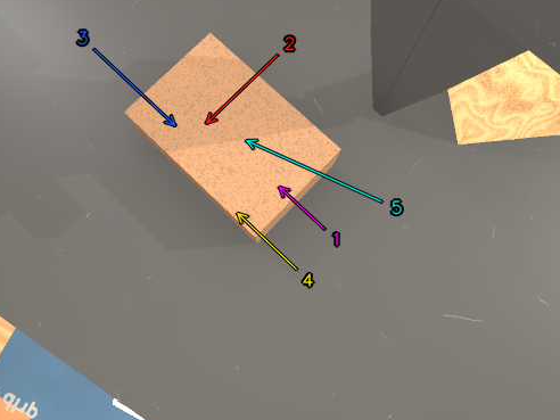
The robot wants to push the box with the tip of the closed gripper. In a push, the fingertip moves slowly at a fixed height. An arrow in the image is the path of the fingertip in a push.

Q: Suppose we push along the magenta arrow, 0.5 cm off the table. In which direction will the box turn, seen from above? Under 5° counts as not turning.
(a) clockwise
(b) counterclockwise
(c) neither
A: c
